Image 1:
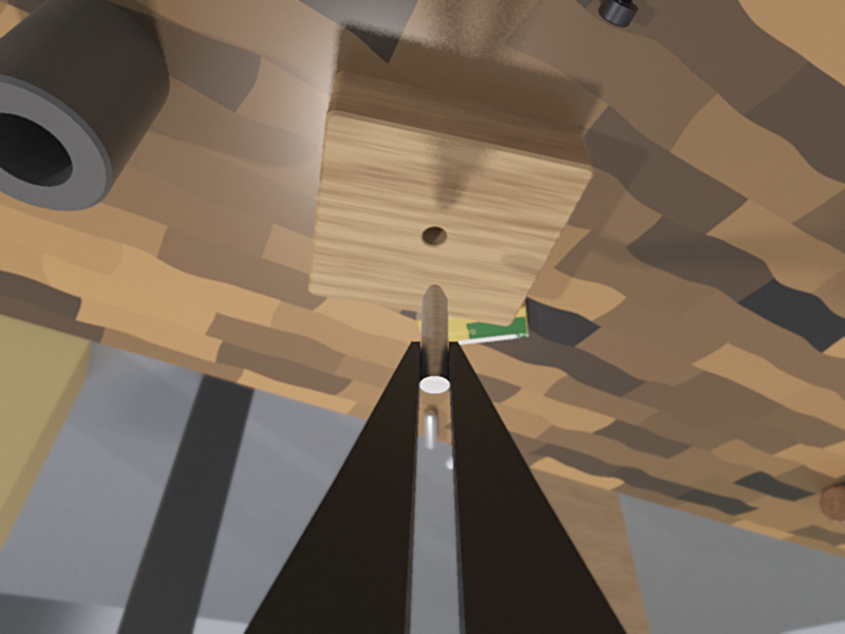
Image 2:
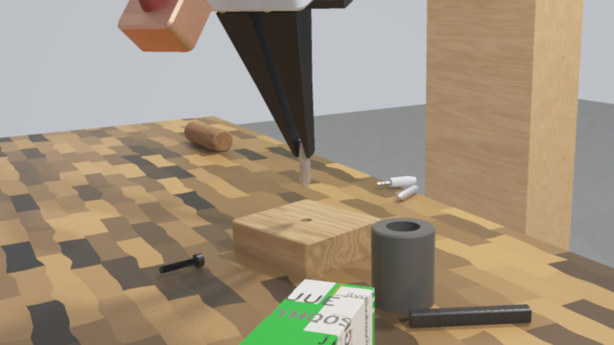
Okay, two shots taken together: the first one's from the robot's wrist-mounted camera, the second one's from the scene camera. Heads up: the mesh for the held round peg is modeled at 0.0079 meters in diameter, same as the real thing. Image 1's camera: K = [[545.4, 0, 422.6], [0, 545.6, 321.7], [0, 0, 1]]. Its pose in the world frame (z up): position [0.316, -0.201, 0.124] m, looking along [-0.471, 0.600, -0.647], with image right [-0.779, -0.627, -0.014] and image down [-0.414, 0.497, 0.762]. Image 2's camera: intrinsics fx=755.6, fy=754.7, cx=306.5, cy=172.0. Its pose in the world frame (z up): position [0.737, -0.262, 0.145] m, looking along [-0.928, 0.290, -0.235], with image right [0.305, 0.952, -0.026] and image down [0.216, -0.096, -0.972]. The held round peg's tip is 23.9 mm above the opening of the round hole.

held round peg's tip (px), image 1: [434, 289]
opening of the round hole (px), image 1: [434, 237]
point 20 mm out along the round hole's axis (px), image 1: [434, 279]
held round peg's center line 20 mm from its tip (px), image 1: [434, 340]
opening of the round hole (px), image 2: [305, 219]
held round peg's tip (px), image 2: [305, 187]
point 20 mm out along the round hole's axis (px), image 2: [305, 192]
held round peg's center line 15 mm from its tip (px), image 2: [304, 167]
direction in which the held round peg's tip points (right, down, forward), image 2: [0.03, 0.97, 0.24]
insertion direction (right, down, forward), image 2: [0.03, 0.97, 0.23]
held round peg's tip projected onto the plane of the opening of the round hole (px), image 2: [306, 219]
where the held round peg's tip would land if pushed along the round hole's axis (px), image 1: [434, 237]
